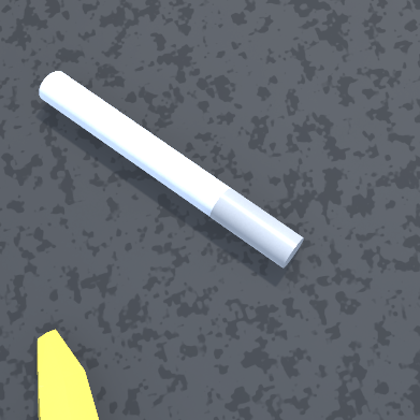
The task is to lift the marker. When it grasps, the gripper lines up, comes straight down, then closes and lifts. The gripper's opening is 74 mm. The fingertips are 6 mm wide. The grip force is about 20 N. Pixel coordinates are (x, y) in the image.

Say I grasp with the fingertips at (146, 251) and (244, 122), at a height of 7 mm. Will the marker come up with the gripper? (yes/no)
yes
